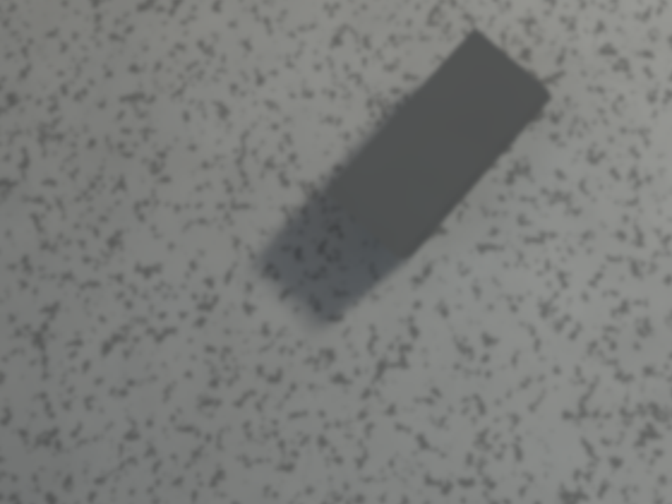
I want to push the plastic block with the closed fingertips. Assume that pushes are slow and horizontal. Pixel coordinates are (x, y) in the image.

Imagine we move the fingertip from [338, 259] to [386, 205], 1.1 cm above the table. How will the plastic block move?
It slides along with almost no turn.
